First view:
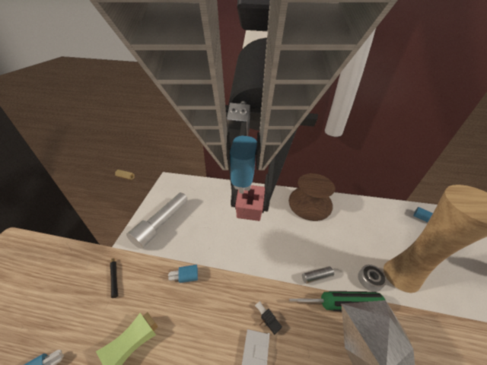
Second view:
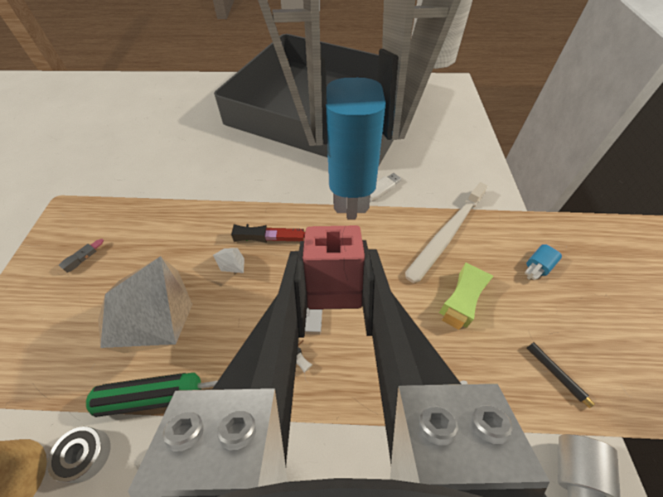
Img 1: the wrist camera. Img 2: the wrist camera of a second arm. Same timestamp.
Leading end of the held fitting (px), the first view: (242, 188)
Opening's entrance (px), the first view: (250, 196)
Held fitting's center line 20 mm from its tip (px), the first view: (243, 168)
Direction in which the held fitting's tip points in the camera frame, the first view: [-0.02, 0.65, 0.76]
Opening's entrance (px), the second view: (333, 240)
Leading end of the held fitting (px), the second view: (351, 210)
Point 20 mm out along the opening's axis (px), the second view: (332, 186)
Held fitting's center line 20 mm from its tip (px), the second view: (352, 155)
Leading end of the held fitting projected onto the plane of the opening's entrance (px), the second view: (350, 239)
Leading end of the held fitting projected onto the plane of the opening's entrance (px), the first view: (242, 195)

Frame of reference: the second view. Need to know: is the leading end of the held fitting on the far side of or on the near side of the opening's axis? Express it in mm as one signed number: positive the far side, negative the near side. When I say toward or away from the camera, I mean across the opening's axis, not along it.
0.5

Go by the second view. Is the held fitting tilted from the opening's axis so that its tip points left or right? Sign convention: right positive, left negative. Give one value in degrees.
-1

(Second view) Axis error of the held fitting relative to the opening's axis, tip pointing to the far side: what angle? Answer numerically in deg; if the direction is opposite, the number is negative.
11

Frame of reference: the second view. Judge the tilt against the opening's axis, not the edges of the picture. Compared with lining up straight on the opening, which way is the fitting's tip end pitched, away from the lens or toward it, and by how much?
Away from the lens, 11°

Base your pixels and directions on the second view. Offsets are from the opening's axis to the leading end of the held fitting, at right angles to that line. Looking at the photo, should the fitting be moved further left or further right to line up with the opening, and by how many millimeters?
Further left, 5.8 mm
